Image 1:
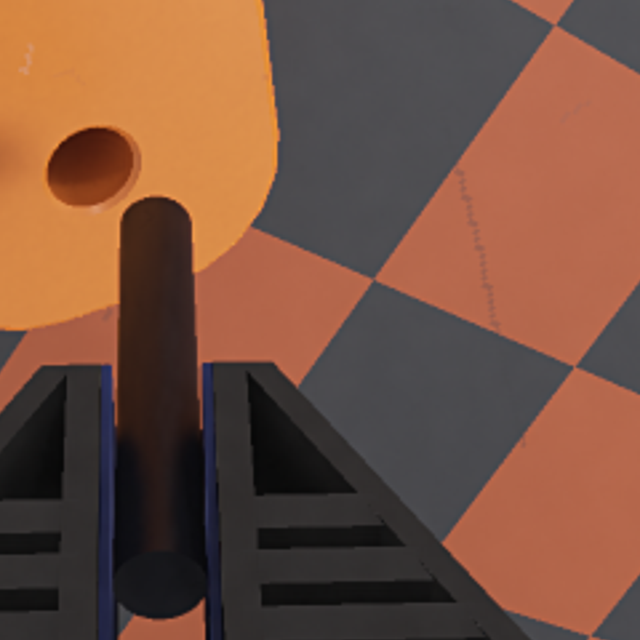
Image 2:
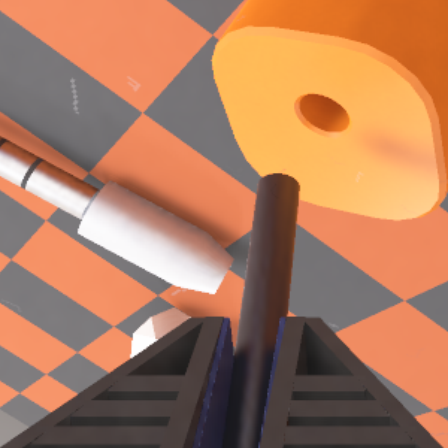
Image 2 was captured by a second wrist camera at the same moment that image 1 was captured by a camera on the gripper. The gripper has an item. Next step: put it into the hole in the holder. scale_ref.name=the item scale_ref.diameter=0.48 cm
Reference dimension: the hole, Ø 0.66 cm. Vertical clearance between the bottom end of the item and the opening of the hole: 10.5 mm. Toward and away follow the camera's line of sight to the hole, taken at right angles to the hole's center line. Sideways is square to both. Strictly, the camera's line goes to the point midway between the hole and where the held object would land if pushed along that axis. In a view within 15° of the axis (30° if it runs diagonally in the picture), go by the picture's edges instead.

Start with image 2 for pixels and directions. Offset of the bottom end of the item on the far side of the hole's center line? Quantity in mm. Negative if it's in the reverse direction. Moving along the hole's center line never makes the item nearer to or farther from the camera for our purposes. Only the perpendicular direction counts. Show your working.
Image 2: tip at [279, 186], hole at [322, 116]
Image 1: tip at [155, 226], hole at [92, 170]
Let g be the gap along the axis, d the offset away from image 2's camera, and s the offset to the right in image 2
s ≈ -0.5 mm
In image 2 it looks 9.5 mm out along the axis: 0.8 g + 0.6 d = 9.5
In image 1 it looks 5.4 mm out along the axis: 0.58 g - 0.55 d - 0.59 s = 5.4
Solving: g = 10.5 mm, d = 1.8 mm
So: 1.8
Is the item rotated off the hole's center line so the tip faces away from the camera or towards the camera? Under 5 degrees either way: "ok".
away
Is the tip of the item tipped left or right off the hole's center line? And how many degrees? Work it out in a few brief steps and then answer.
Tip at [279, 186]
30 mm back along its center line: [248, 446]
If it were straight, that would be at [143, 428]
The difference has a component of 99.1 px right
At about 10.75 px/mm, that's 99.1 / 10.75 = 9.2 mm
Its rear end leans asin(9.2 / 30) = 18° that way, so its tip points left
So: left, 18 degrees
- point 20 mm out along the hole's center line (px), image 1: [191, 328]
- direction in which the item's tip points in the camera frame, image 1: [-0.02, -0.49, 0.87]
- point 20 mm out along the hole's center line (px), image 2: [249, 248]
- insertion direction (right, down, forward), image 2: [0.33, -0.67, 0.67]
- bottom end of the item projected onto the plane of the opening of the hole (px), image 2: [315, 121]
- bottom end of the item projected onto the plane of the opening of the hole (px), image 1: [106, 150]
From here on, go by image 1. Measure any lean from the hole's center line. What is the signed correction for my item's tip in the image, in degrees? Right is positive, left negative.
-18°
